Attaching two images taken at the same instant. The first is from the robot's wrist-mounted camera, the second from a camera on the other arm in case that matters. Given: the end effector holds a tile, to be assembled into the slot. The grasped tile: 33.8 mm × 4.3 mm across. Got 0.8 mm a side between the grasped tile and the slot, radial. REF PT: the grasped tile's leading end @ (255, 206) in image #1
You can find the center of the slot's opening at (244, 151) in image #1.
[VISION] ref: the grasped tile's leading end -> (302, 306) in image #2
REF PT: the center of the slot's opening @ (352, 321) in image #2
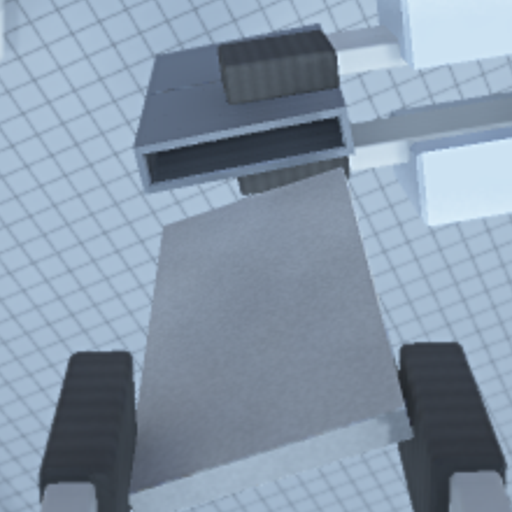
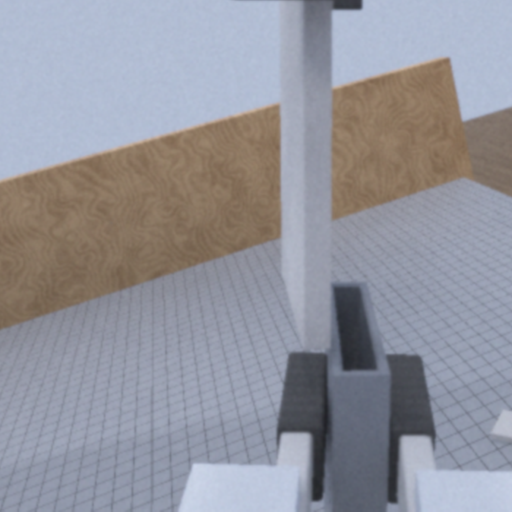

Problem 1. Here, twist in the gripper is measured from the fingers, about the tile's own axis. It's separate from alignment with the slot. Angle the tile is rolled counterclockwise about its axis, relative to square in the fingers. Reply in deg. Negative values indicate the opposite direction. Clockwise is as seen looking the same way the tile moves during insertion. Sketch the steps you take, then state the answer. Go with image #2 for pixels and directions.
Across its tip, its midline runs from (291, 307) to (314, 305)
Square in the fingers, that would run from (291, 305) to (314, 307)
So it's rolled about 18° counterclockwise
Answer: 18

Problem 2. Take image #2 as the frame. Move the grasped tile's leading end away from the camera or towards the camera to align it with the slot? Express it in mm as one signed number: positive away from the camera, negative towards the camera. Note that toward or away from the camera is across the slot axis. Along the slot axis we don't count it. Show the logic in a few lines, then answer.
Image #2: tip at (302, 306), slot at (352, 321)
Image #1: tip at (255, 206), slot at (244, 151)
Let g be the gap along the axis, d the offset away from image #2's camera, and s the offset to the right in image #2
s ≈ -9.4 mm
In image #2 it looks 2.4 mm out along the axis: 0.9 g + 0.43 d + 0.02 s = 2.4
In image #1 it looks 1.7 mm across the axis (right is positive): -0.99 d - 0.13 s = 1.7
Solving: g = 3.1 mm, d = -0.5 mm
Answer: 0.5

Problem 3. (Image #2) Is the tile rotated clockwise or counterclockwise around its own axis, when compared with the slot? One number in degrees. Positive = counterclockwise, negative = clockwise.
8
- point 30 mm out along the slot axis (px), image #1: (246, 229)
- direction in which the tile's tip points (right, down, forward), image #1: [-0.01, -0.25, 0.97]
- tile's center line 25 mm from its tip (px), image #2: (302, 177)
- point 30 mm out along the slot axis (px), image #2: (354, 166)
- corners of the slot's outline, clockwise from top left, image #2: (333, 284), (359, 284), (378, 369), (342, 369)
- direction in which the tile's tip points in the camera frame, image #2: [-0.01, 0.98, 0.18]
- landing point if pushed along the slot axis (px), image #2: (302, 322)
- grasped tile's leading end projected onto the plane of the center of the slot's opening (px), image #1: (255, 198)
